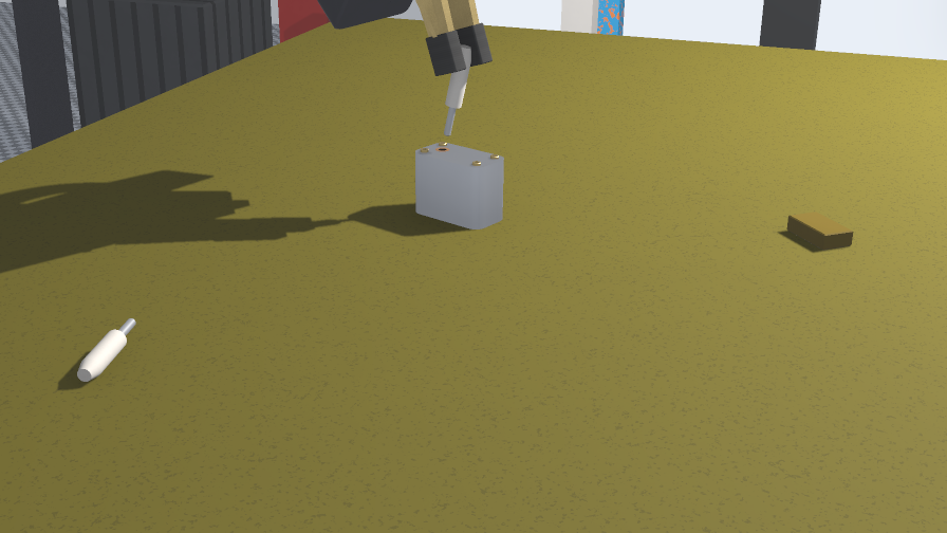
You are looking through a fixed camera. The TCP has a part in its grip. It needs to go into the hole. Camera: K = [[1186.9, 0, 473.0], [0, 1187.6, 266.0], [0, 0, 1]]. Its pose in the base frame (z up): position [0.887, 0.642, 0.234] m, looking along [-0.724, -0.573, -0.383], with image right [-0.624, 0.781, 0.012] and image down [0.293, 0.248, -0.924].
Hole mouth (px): x=442, y=149
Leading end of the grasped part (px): x=446, y=135
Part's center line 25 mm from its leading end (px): x=455, y=93
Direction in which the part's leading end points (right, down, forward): [-0.21, 0.88, 0.43]
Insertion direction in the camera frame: [-0.01, 0.92, 0.38]
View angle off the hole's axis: 73°
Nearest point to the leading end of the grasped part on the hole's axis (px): x=442, y=133
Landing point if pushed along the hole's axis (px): x=446, y=151
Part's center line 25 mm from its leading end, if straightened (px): x=447, y=91

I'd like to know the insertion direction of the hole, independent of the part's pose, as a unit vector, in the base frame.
[0.00, 0.00, -1.00]

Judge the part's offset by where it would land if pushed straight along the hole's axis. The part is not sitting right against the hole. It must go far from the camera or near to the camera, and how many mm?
Far from the camera, by 3.8 mm.

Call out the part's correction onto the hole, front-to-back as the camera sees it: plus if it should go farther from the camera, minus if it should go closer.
+3.8 mm

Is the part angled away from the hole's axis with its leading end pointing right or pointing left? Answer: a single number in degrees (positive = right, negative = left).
-11

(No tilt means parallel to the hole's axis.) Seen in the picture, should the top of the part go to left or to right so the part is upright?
left

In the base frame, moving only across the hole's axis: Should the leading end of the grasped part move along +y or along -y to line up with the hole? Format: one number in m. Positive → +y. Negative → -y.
-0.0043

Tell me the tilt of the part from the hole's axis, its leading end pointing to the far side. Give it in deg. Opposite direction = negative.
4

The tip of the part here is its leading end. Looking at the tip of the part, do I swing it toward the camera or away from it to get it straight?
Toward

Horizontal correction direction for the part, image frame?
left

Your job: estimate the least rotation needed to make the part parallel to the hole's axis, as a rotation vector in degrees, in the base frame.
[11, 4, 0]
